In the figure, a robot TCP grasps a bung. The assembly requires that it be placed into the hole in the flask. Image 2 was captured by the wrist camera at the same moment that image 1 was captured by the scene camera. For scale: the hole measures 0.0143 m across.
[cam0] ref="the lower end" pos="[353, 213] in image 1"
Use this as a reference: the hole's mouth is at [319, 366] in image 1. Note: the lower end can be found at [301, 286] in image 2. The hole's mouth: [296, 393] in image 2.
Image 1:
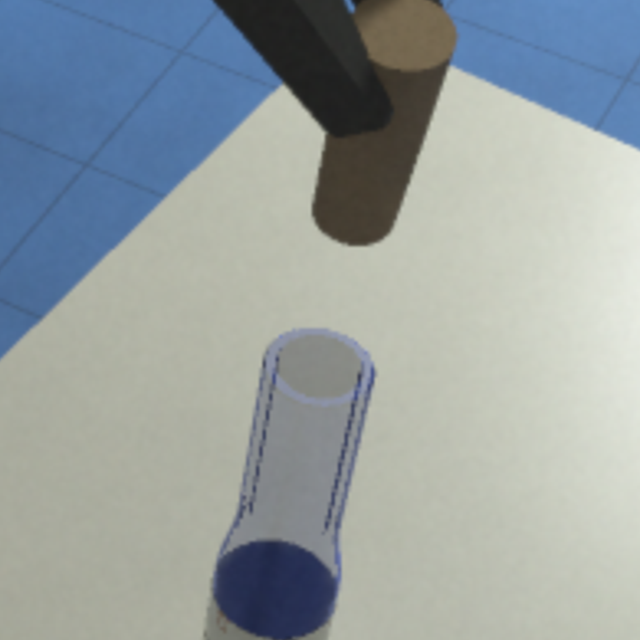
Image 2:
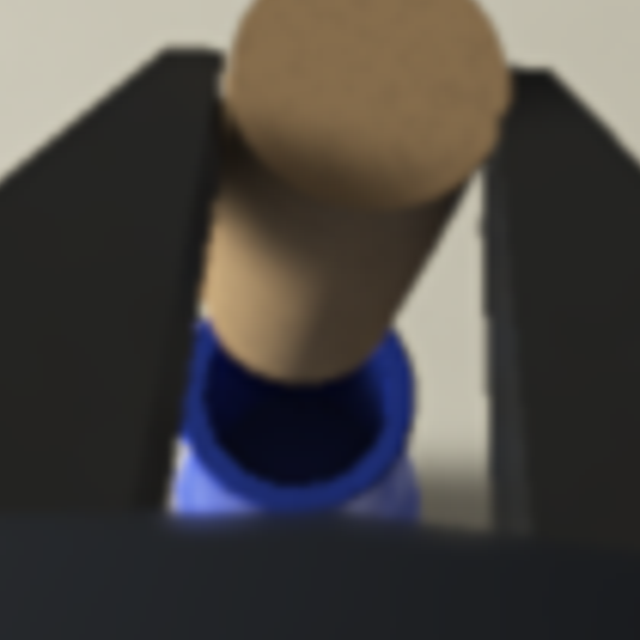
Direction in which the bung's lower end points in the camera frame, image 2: [-0.10, 0.36, 0.93]

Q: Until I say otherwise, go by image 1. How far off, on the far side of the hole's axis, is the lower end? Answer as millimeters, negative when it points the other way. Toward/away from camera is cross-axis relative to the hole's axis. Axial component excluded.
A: -0.6

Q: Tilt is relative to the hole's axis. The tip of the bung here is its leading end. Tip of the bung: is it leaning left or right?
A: Left.

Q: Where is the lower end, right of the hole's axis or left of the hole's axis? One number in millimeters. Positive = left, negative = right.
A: -0.5
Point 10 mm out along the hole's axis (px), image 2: [296, 368]
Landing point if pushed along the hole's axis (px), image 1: [322, 369]
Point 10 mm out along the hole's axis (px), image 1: [328, 323]
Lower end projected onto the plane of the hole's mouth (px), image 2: [302, 385]
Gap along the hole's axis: 34.2 mm
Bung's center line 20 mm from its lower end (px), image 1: [378, 122]
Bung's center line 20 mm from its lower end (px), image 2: [333, 186]
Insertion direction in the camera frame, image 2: [0.00, 0.29, 0.96]
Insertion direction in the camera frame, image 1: [-0.04, 0.64, 0.77]

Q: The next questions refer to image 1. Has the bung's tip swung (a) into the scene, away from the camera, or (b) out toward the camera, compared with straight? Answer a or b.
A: a

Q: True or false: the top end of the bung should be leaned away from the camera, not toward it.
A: True
